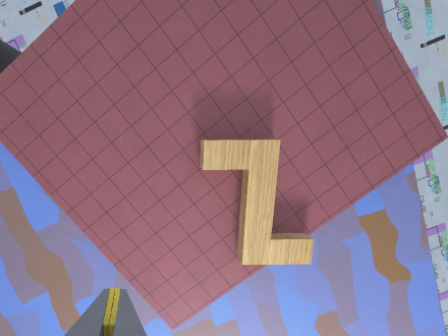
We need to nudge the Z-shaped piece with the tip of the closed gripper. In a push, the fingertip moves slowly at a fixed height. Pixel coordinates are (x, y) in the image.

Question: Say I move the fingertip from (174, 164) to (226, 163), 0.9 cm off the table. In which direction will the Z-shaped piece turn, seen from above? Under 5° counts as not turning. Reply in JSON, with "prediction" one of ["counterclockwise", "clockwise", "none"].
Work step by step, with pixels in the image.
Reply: In the image, it goes mostly right.
The center of mass is at (256, 203).
The push's line passes above the center of mass.
Pushing right, above the center of mass, turns it clockwise.
Answer: {"prediction": "clockwise"}
